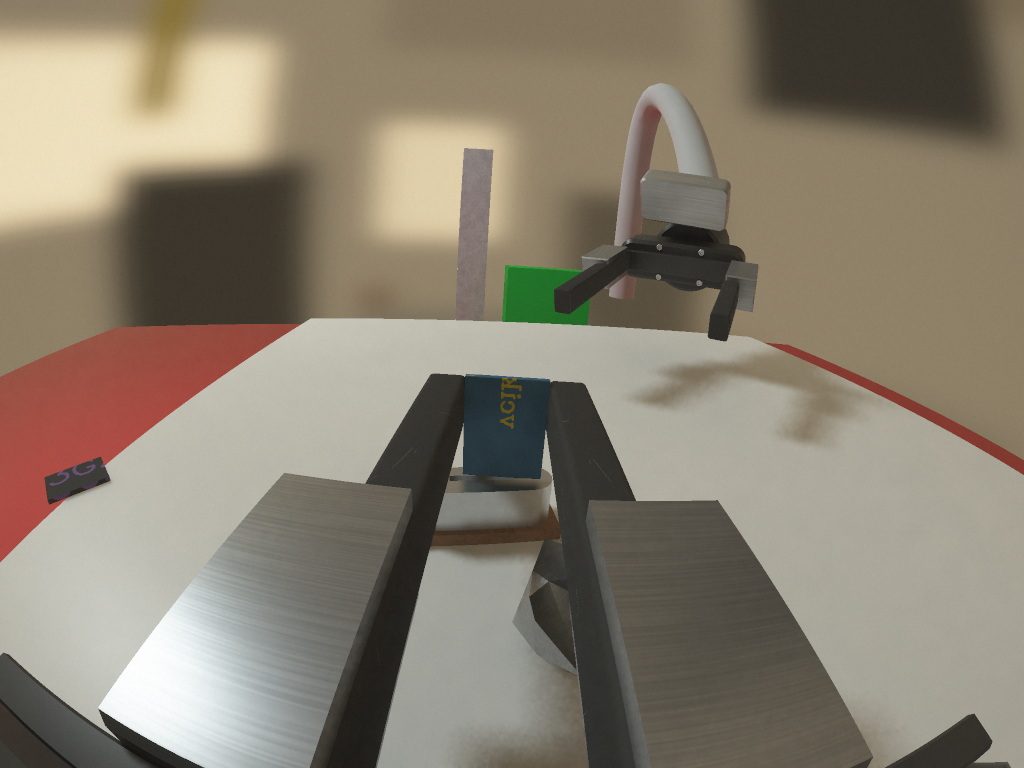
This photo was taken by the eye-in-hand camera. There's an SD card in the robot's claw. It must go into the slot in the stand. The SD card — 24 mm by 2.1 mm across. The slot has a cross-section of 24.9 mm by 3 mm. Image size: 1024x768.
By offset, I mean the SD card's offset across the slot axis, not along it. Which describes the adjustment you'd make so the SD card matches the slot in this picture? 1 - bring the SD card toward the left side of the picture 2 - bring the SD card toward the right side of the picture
1
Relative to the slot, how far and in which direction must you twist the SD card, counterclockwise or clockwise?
Twist it 11° counterclockwise.
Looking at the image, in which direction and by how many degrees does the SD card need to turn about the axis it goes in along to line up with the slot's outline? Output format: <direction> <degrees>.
counterclockwise 11
